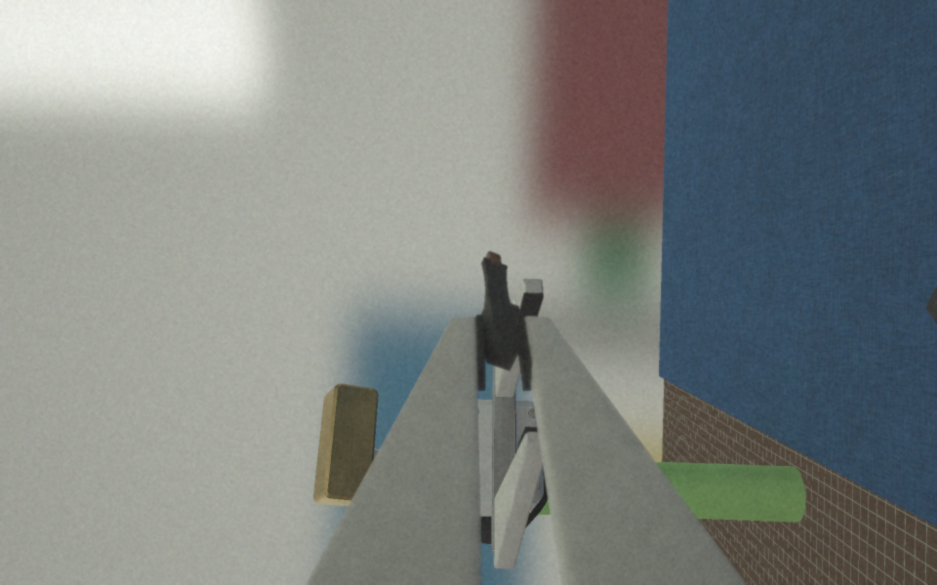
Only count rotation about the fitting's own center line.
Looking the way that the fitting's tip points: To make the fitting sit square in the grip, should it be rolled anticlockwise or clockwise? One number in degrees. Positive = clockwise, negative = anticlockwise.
-22
